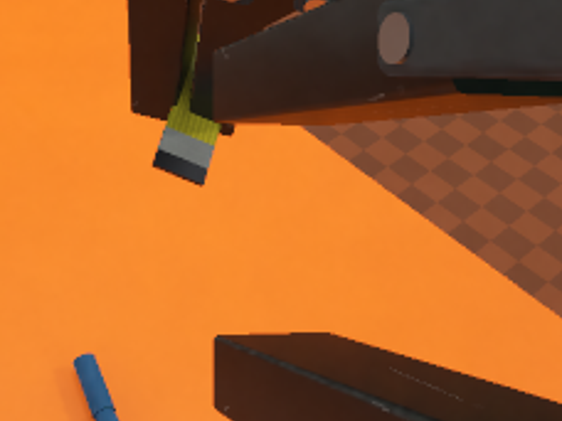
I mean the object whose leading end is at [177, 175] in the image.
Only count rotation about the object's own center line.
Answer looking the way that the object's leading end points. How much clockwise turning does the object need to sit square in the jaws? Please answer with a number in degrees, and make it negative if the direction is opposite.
+14
